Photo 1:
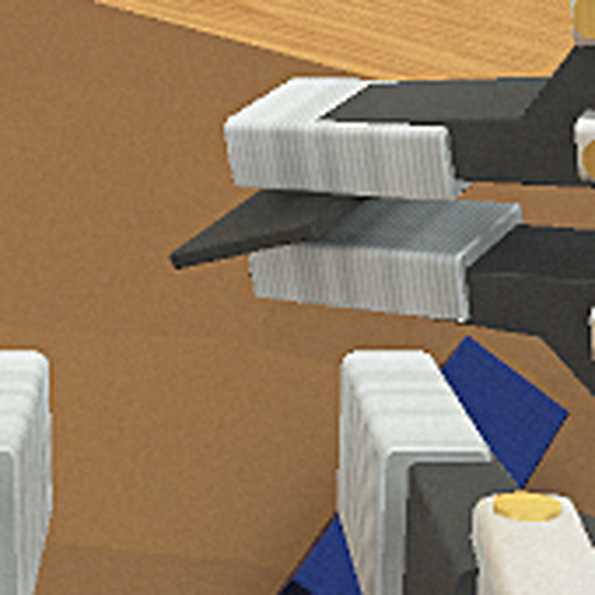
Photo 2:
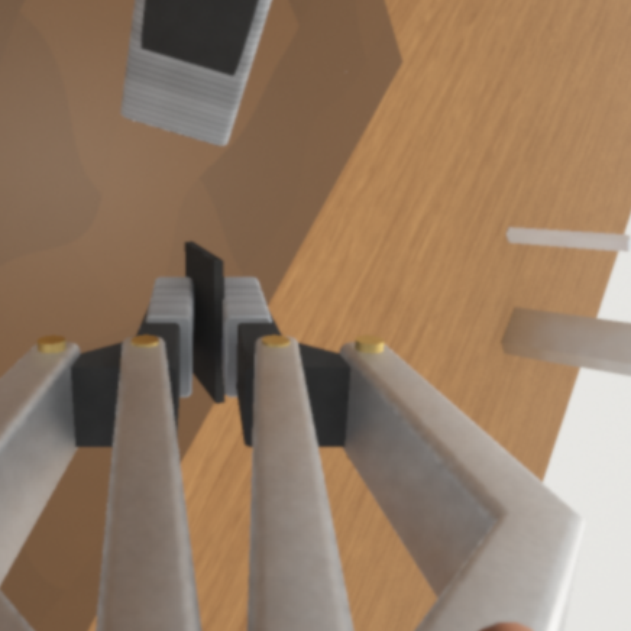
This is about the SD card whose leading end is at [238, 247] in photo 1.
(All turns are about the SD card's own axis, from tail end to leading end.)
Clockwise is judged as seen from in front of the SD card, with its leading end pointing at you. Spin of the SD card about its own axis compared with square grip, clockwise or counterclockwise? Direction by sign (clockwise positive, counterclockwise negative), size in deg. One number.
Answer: -16
